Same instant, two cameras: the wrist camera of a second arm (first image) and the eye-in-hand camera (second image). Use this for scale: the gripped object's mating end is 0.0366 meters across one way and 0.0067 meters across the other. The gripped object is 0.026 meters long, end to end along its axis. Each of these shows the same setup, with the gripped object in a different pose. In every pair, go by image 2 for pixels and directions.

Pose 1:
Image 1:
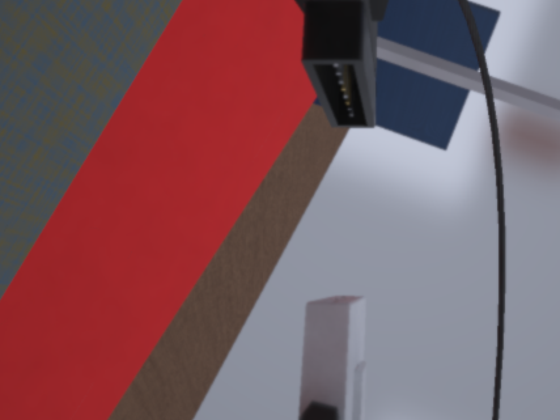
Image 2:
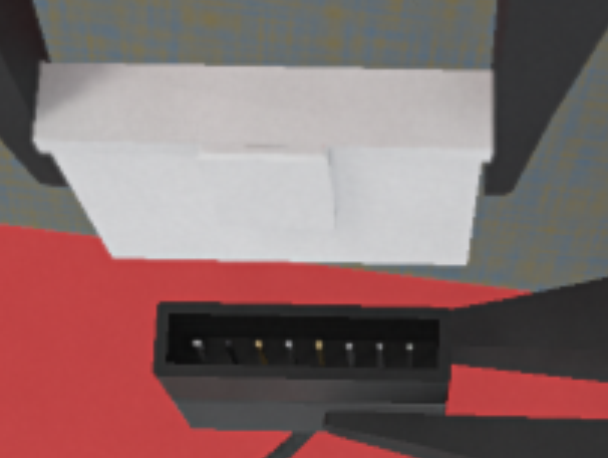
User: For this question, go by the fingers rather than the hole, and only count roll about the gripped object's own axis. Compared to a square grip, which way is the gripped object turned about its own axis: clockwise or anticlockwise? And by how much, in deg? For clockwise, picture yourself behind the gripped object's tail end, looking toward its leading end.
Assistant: 0.0°
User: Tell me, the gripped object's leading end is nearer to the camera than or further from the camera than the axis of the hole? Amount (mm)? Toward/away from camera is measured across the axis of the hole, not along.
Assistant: Nearer, 1.5 mm
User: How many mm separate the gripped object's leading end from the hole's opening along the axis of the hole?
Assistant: 39.7 mm

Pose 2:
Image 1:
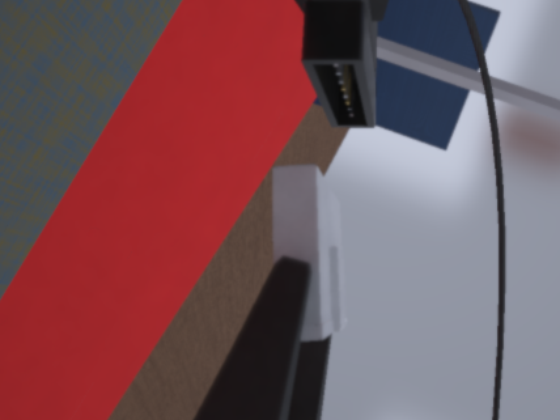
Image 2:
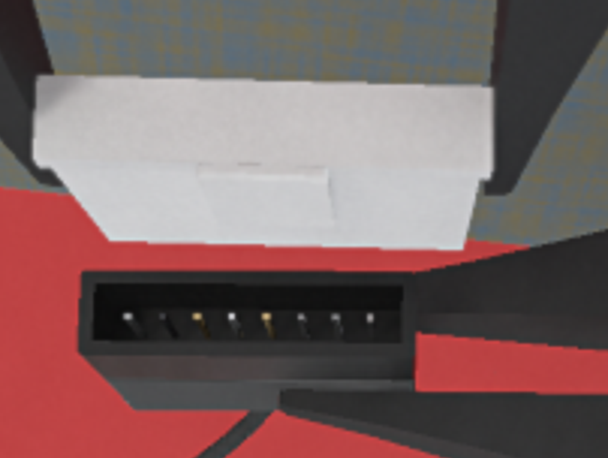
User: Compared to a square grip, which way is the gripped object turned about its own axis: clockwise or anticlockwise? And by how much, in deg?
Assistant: 0.0°
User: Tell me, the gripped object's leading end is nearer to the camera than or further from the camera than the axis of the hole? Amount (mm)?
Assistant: Further, 2.3 mm
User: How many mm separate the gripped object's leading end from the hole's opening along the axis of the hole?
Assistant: 19.6 mm

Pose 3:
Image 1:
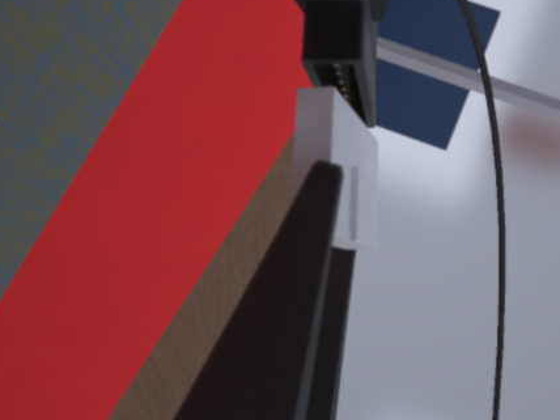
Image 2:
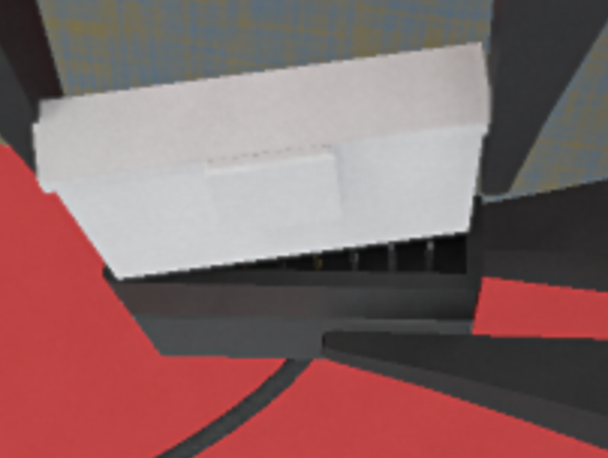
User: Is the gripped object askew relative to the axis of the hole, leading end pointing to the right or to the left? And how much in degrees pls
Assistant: 0.0°
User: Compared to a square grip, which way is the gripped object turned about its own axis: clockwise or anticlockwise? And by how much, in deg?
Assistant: Anticlockwise, 9.4°
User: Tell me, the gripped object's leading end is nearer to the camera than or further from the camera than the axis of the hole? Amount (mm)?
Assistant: 0.0 mm
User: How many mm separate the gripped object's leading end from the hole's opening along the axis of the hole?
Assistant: 3.9 mm

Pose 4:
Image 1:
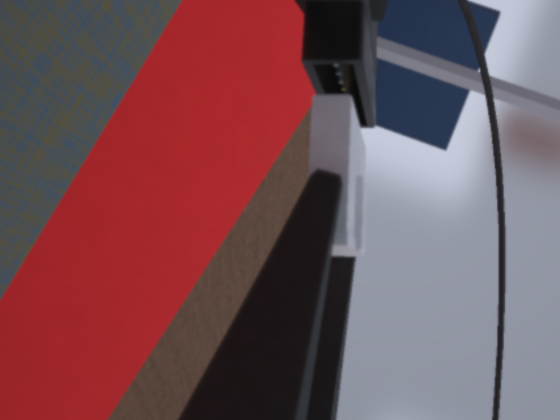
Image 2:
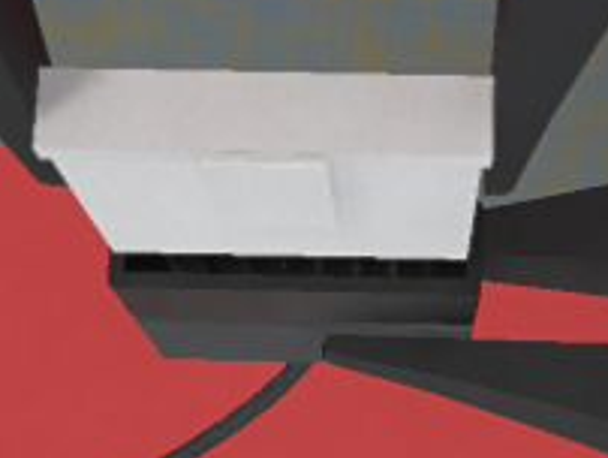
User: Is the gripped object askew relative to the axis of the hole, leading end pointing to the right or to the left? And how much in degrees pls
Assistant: 0.0°
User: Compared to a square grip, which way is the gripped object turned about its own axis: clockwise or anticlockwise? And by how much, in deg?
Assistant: 0.0°
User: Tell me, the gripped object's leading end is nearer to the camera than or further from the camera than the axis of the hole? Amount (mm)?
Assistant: 0.0 mm
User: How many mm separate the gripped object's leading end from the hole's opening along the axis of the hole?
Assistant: 5.4 mm

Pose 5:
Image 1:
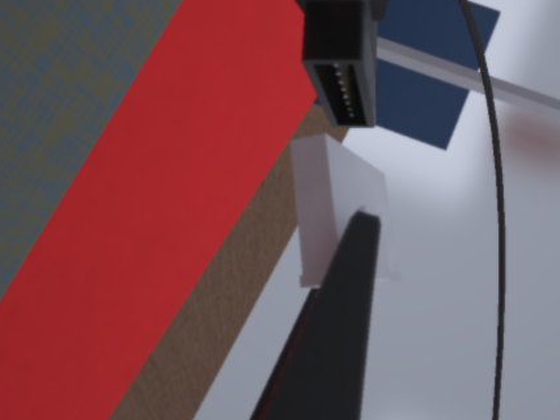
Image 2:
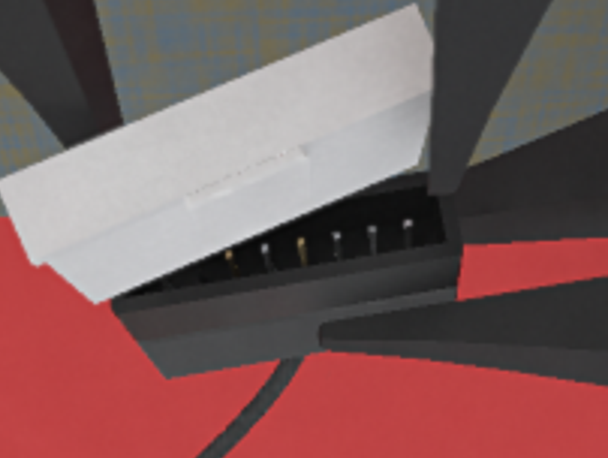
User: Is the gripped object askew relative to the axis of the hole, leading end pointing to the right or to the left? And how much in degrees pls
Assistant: Left, 1.1°
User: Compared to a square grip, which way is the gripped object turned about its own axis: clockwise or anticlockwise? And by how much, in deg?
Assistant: Anticlockwise, 25.6°
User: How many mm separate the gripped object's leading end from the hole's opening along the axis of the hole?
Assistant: 11.9 mm

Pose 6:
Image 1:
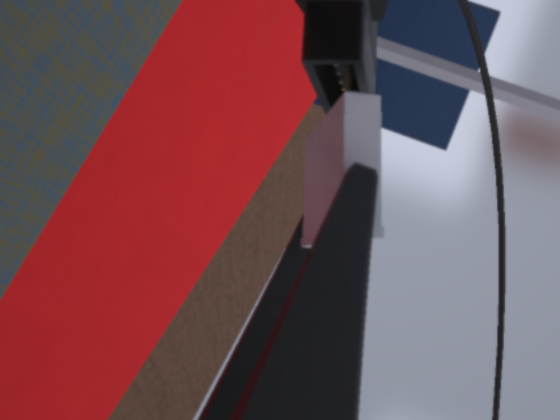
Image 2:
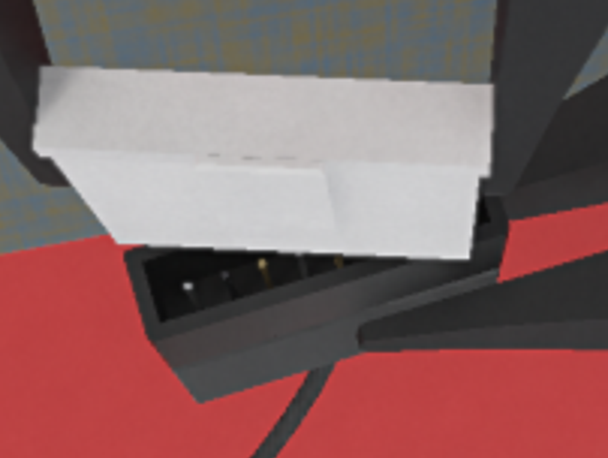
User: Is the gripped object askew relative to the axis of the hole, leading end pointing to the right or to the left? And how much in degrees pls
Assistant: Right, 1.1°
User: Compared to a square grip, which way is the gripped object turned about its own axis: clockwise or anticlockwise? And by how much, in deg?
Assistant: Clockwise, 1.8°
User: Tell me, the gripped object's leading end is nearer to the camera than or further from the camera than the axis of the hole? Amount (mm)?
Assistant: Further, 1.2 mm
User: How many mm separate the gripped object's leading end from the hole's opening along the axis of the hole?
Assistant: 3.8 mm
